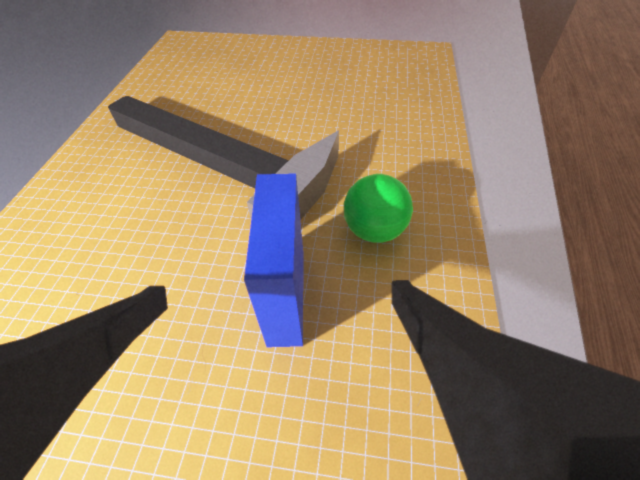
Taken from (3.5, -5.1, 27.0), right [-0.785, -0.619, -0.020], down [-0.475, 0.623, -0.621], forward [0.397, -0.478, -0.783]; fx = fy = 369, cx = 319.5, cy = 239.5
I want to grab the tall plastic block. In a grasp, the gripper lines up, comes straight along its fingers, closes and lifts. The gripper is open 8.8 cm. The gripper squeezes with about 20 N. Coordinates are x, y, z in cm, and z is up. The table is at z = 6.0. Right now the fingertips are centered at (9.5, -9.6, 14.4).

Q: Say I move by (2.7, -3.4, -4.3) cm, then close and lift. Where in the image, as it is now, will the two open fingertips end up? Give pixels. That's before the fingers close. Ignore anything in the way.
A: (214, 266) and (372, 263)

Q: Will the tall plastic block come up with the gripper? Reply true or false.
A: true

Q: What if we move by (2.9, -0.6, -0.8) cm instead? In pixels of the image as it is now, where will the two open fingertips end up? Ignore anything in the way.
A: (144, 261) and (340, 256)
